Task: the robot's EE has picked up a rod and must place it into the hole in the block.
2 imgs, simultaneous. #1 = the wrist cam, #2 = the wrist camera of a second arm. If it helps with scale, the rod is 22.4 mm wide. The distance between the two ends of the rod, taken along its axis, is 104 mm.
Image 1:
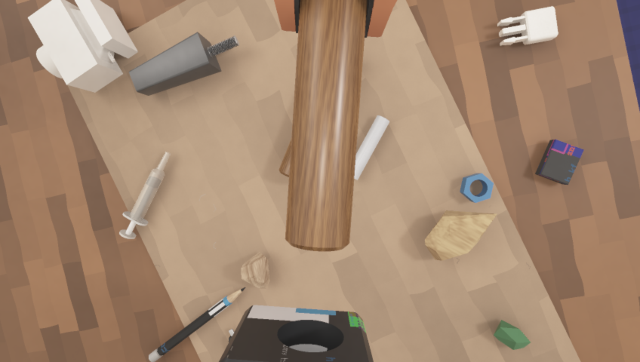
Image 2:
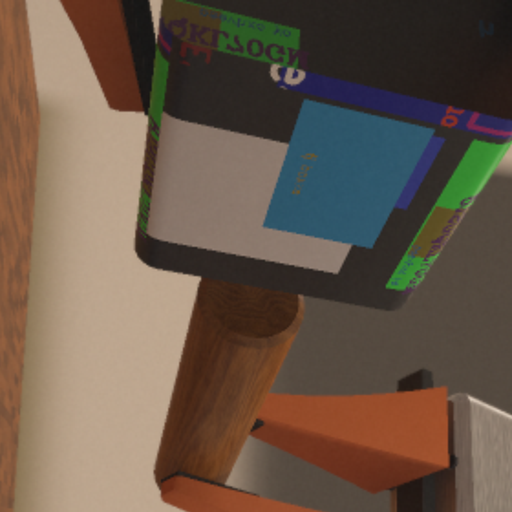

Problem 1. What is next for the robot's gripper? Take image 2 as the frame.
It's lined up and straight, so push it straight in.
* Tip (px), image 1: (317,244)
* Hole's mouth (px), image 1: (310,334)
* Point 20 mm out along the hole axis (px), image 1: (314,278)
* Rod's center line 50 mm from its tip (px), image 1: (327,99)
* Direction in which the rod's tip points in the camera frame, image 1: [-0.07, 1.00, 0.05]
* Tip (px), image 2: (253,296)
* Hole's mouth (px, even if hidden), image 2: (288,196)
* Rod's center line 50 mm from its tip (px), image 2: (216,400)
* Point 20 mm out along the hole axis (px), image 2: (264,262)
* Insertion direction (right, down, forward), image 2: [0.26, -0.38, -0.89]
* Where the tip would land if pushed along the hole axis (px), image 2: (288,196)
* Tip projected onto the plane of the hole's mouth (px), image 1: (310,334)
